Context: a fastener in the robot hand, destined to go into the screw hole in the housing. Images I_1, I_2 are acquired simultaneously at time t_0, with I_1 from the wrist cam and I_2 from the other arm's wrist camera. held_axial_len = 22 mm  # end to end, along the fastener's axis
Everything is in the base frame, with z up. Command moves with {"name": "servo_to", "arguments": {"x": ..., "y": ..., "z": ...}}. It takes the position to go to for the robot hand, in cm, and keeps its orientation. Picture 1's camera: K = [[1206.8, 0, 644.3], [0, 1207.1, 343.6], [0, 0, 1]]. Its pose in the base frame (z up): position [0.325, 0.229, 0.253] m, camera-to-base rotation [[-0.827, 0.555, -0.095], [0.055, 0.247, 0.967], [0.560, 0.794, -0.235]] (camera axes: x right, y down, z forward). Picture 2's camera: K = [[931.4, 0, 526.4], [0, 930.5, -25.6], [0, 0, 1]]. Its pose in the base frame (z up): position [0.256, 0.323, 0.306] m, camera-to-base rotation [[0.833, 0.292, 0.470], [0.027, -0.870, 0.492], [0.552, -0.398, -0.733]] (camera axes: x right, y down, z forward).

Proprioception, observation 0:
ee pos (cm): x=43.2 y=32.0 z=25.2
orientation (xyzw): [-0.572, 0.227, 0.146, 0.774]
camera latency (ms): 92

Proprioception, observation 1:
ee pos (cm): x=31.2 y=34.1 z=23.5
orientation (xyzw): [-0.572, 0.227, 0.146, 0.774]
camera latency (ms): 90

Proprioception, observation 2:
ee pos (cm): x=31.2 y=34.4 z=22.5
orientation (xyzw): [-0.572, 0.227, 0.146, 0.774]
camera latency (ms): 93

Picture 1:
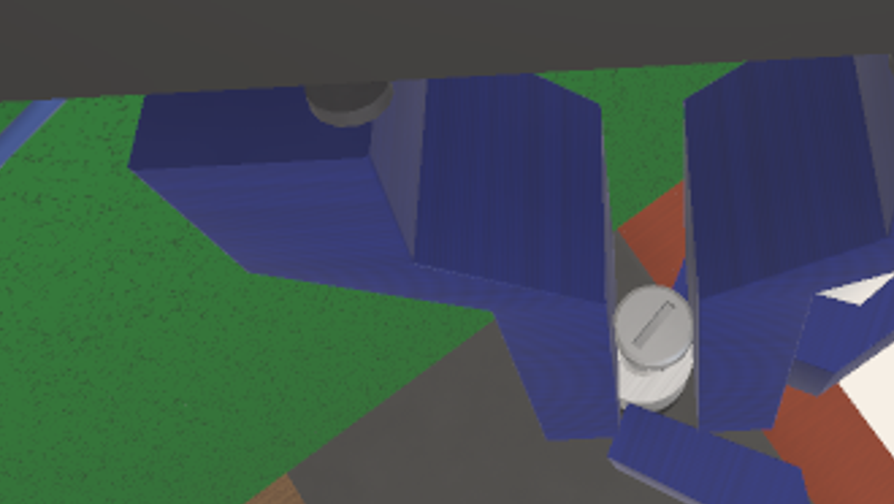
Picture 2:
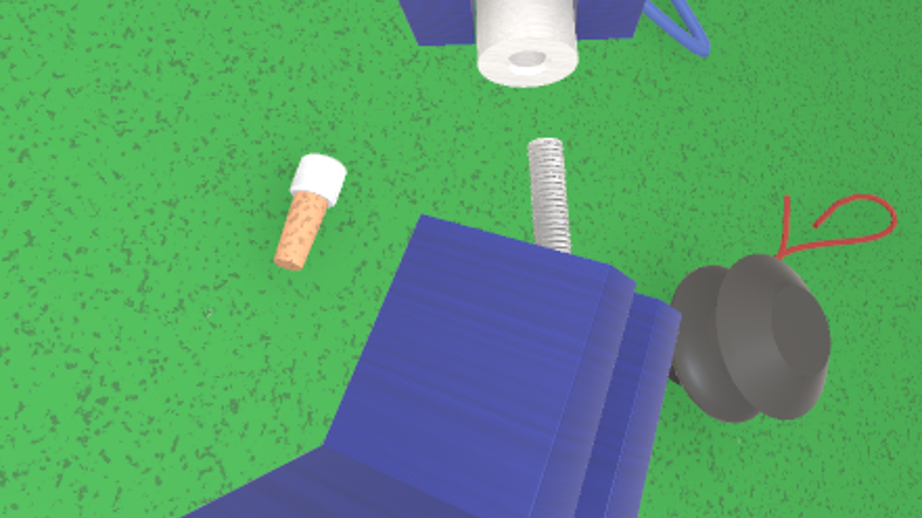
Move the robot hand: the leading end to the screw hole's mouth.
{"name": "servo_to", "arguments": {"x": 31.2, "y": 35.5, "z": 22.1}}
